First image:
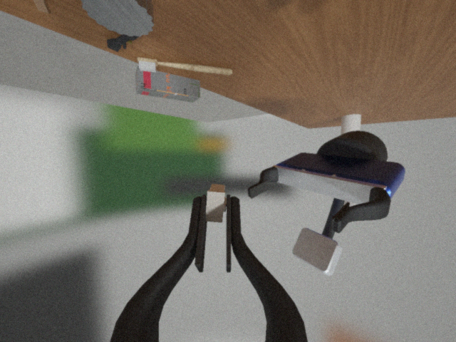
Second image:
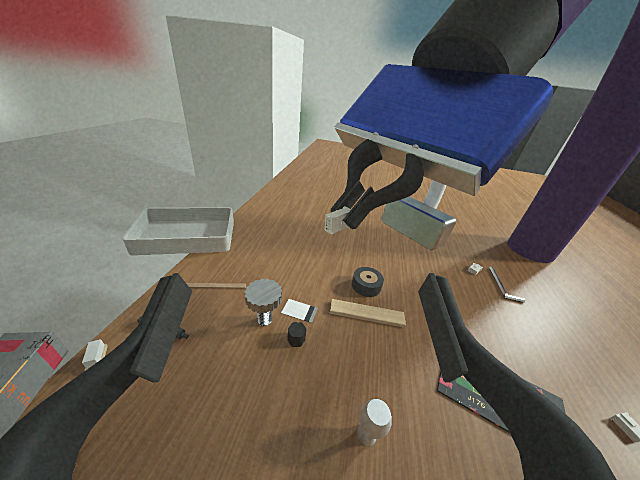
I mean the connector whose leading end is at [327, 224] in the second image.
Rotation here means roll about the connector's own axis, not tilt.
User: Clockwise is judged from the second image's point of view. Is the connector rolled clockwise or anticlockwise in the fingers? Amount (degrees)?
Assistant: anticlockwise, 5 degrees

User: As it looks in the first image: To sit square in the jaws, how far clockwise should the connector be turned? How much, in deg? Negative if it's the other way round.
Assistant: -5

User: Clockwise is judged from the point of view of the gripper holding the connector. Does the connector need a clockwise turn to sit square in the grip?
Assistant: no
